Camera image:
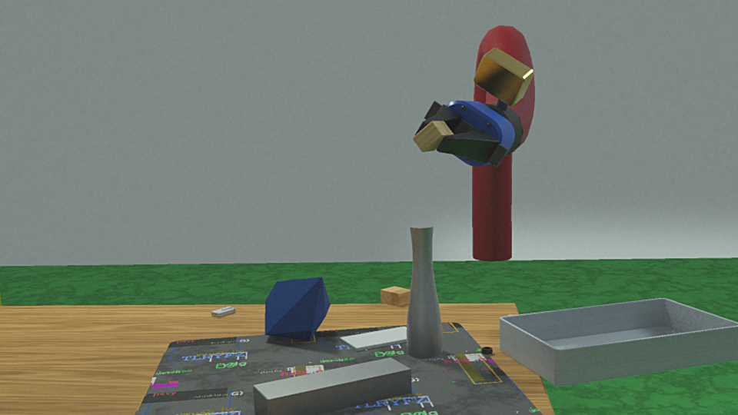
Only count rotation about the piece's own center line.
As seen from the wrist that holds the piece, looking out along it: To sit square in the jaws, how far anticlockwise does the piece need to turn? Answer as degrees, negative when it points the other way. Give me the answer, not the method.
-19

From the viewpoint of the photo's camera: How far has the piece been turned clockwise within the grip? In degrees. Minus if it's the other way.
19

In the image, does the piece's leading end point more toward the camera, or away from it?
Toward
